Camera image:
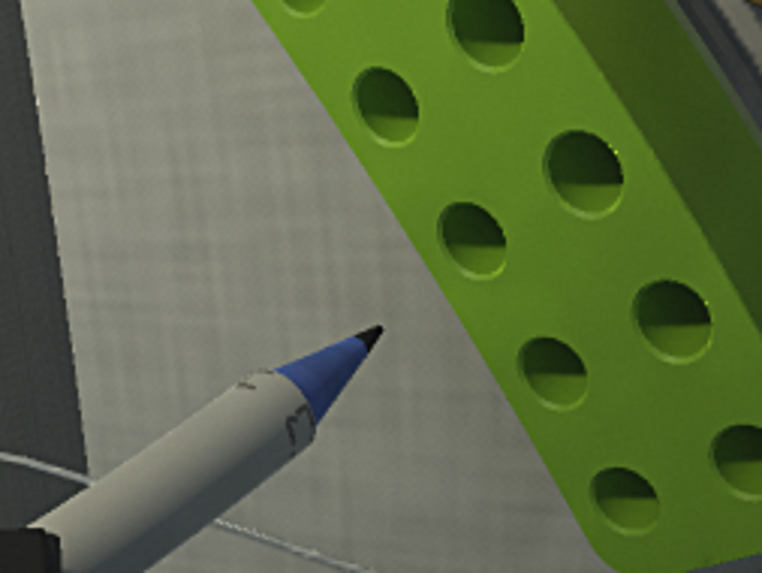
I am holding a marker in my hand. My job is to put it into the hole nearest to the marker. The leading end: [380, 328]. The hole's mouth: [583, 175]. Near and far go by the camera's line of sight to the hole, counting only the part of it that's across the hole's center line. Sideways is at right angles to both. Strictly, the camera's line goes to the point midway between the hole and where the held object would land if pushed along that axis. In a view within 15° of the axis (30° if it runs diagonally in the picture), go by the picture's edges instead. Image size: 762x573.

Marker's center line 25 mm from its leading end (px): [257, 427]
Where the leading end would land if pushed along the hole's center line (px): [577, 155]
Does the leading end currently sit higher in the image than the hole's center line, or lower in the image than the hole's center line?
Higher
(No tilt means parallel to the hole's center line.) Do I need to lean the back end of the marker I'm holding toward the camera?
Yes.
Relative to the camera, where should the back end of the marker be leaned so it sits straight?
Toward the camera
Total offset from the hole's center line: 4 mm
